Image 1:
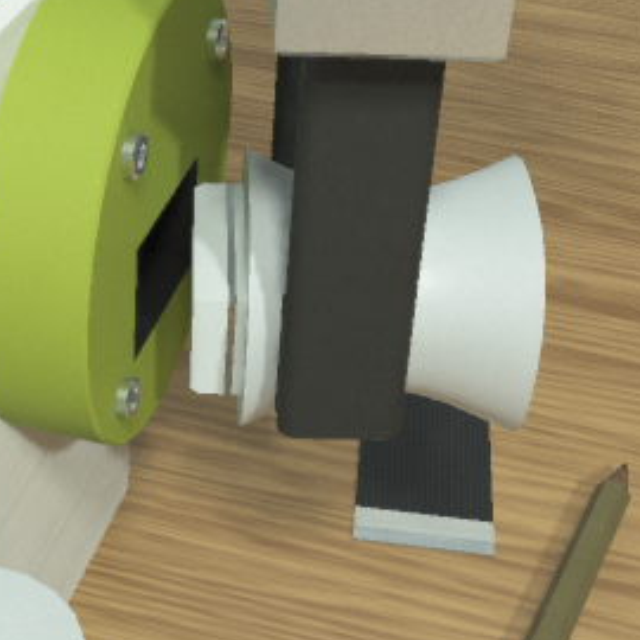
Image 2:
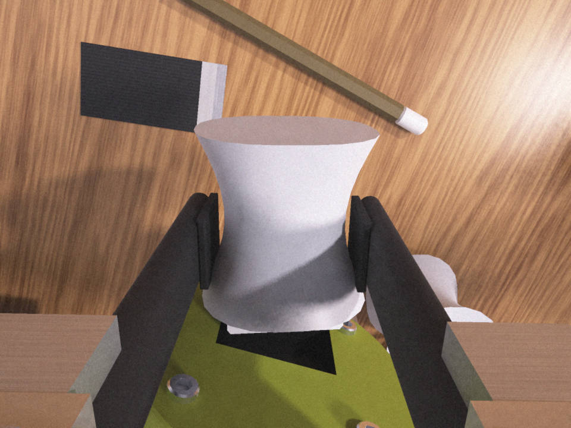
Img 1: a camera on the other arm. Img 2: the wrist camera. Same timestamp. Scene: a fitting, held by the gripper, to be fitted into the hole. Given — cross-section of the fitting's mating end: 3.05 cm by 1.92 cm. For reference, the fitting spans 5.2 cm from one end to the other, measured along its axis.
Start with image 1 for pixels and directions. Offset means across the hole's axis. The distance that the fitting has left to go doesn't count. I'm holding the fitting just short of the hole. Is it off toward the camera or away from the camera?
It's off away from the camera.
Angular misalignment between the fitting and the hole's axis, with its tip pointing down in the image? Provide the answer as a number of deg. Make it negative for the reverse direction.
9.9
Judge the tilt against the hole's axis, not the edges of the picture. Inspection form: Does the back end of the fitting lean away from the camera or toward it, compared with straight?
The back end leans 13.5° away from the camera.
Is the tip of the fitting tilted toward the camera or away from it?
toward
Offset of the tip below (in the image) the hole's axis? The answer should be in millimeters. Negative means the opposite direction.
4
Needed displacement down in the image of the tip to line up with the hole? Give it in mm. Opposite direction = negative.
-4
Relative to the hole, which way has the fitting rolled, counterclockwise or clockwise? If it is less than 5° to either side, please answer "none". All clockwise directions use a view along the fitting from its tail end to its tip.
Counterclockwise
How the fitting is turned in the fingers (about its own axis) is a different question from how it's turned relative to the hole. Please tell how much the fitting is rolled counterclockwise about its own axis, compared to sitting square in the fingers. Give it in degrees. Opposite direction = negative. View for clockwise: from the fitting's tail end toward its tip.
6.1
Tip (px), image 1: (192, 285)
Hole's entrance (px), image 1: (166, 255)
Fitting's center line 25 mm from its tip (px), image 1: (346, 289)
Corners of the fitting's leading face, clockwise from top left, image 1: (194, 187), (193, 299), (190, 387), (191, 273)
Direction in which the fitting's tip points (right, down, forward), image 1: [-1.00, -0.02, -0.04]
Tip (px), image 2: (282, 312)
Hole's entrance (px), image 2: (277, 335)
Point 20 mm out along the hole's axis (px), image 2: (300, 273)
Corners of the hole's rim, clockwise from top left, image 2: (226, 300), (329, 328), (336, 375), (215, 342)
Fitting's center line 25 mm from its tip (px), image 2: (284, 231)
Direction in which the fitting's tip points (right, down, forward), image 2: [-0.02, 0.94, 0.34]
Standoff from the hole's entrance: 4 mm
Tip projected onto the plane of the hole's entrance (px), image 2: (277, 325)
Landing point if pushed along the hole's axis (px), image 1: (166, 280)
